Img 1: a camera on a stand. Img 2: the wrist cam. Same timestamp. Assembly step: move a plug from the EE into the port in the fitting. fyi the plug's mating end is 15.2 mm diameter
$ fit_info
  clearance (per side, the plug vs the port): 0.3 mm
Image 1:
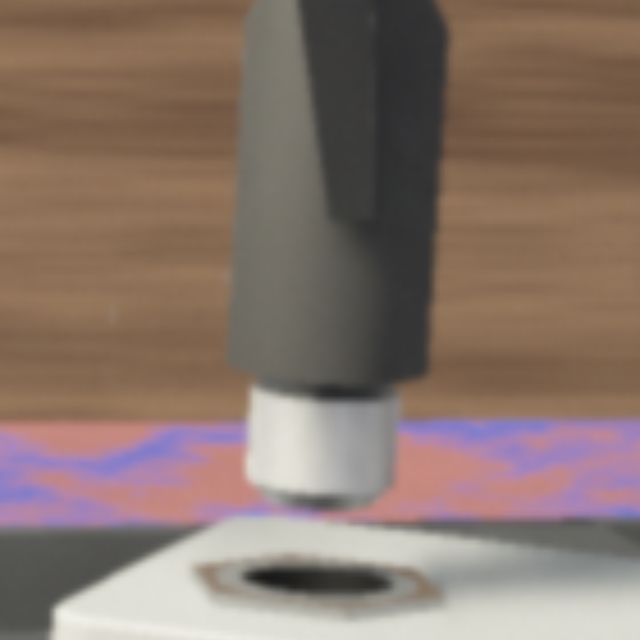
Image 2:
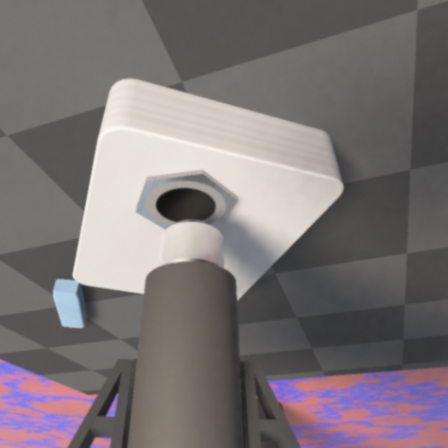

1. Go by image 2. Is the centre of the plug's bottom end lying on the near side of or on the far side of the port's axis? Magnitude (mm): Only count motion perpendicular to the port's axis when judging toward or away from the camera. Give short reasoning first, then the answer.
Image 2: tip at (192, 231), port at (185, 206)
Image 1: tip at (319, 501), port at (317, 580)
Let g be the gap along the axis, d the offset away from image 2's camera, and s the offset to the right in image 2
s ≈ 1.9 mm
In image 2 it looks 6.2 mm out along the axis: 0.81 g + 0.59 d - 0.01 s = 6.2
In image 1 it looks -0.2 mm across the axis (right is positive): 1.0 d + 0.03 s = -0.2
Solving: g = 7.9 mm, d = -0.3 mm
So: near side, 0.3 mm
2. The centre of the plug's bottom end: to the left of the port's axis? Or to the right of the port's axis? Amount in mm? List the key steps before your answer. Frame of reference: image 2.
Tip at (192, 231), port at (185, 206)
Gap along the axis ≈ 7.9 mm
Pushed straight in, it lands at (193, 206)
Its miss has a component of 7.4 px right
Scale that way ≈ 3.82 px/mm
Offset = 7.4 / 3.82 = 1.9 mm
So: right, 1.9 mm
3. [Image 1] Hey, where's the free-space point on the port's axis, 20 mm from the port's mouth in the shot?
(328, 388)
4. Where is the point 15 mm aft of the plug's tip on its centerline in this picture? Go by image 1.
(328, 357)
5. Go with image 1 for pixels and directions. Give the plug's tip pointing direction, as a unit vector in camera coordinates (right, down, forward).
[-0.06, 0.97, 0.23]
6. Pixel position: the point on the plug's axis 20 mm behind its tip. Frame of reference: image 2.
(190, 308)
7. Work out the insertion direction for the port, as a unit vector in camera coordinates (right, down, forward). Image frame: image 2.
[0.01, -0.78, 0.63]
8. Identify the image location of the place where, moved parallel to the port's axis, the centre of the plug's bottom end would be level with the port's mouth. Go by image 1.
(315, 576)
